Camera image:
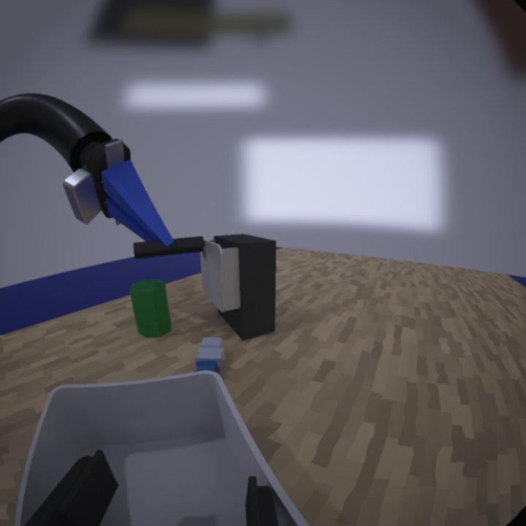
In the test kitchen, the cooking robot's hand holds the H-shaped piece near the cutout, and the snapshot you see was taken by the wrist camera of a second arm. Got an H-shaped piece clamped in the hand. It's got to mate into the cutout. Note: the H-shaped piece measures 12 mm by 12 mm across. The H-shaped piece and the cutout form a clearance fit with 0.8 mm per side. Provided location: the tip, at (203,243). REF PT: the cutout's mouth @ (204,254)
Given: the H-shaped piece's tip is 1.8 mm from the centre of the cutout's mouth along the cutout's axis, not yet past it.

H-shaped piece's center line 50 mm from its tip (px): (156,248)
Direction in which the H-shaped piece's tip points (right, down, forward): [0.88, -0.11, 0.45]
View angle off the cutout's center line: 76°
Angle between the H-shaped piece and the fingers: 61°
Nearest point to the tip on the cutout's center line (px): (202,254)
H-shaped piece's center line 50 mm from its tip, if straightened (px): (156,248)
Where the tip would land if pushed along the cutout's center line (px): (204,243)

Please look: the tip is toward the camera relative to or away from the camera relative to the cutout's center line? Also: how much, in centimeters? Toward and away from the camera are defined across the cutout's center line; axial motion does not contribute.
Hard to tell from this view: somewhere between 1.10 cm toward and 0.70 cm away. A closer look or another angle would help.

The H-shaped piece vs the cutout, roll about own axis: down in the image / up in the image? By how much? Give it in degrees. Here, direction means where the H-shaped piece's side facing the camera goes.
Unclear from this view: probably between 63° up and 22° up. A closer look or another angle would help.

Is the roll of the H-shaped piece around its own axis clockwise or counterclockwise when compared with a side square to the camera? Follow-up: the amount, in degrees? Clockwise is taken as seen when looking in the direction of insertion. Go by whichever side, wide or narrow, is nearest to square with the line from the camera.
Hard to tell from this view: somewhere between 22° counterclockwise and 64° counterclockwise. A closer look or another angle would help.

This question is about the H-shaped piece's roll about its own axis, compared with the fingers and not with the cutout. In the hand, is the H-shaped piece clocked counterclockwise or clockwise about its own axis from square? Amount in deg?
Unclear from this view: probably between 21° clockwise and 21° counterclockwise. I'd look again from closer, or from another side.

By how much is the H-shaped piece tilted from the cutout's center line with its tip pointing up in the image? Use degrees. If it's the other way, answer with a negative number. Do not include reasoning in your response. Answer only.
0

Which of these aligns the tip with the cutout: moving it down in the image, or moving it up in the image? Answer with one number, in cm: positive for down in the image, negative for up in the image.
1.12
